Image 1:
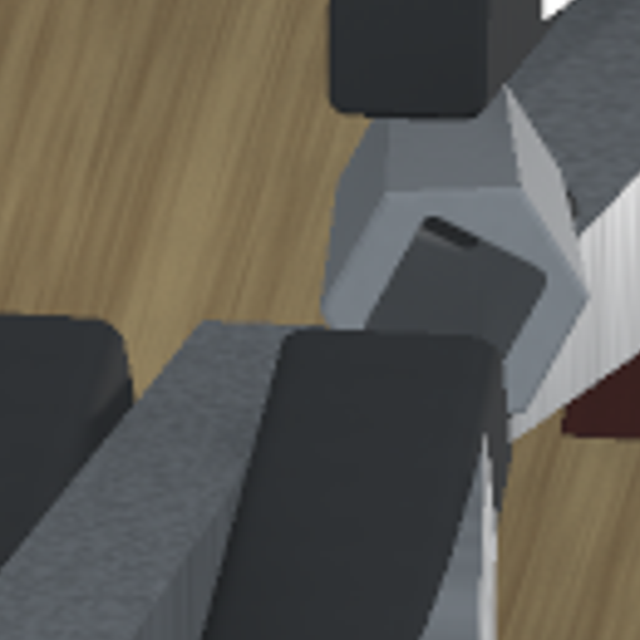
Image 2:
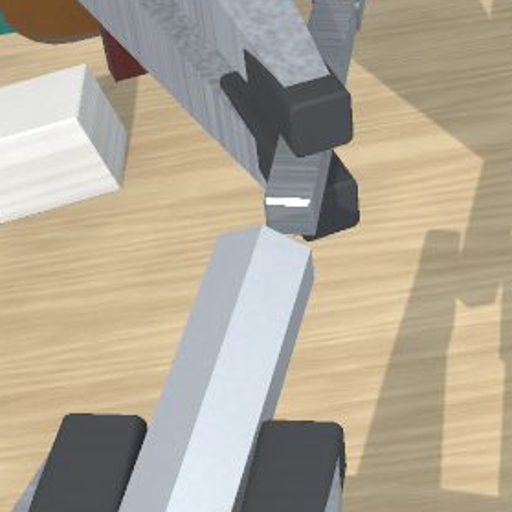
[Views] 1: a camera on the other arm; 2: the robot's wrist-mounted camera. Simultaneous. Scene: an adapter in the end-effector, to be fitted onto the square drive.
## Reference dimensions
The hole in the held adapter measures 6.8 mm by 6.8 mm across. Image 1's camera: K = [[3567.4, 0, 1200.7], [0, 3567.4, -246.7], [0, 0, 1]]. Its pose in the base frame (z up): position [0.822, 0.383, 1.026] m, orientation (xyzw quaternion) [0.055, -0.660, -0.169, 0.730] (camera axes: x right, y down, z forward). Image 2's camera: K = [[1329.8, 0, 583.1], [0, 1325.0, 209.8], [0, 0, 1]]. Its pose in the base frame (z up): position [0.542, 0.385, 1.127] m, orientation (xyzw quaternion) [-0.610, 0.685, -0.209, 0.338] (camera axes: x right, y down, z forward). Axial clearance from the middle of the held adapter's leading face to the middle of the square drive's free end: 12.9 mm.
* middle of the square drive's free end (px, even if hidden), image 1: (270, 387)
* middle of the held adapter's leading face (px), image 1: (455, 304)
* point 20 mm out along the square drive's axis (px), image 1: (364, 254)
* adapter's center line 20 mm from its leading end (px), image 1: (452, 231)
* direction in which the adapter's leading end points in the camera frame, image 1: [0.21, 0.05, -0.98]
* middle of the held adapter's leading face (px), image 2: (268, 254)
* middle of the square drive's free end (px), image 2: (288, 219)
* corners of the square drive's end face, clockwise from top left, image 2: (266, 204), (307, 205), (310, 235), (270, 234)
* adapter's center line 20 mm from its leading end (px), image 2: (221, 397)
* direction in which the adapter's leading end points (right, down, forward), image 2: [0.11, -0.78, 0.62]
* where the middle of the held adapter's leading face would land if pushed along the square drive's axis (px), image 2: (284, 185)
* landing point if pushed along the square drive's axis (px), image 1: (402, 394)
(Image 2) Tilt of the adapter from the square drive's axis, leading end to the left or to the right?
right
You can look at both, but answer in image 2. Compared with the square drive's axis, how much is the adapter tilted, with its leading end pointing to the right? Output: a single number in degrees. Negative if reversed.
4
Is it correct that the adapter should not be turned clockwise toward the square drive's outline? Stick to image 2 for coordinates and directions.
No
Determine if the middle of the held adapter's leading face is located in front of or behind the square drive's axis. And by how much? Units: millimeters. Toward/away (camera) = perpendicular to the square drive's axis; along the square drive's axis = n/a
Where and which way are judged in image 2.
6 mm in front
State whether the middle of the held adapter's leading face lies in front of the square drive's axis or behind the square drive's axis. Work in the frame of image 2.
in front
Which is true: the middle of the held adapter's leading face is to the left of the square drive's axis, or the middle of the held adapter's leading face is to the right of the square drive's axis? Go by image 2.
left
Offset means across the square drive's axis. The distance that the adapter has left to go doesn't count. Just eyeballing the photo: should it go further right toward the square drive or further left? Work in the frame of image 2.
It should go further right.
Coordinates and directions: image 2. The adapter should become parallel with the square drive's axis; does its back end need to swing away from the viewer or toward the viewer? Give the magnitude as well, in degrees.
12° toward
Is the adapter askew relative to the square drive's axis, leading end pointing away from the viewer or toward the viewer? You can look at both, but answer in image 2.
toward
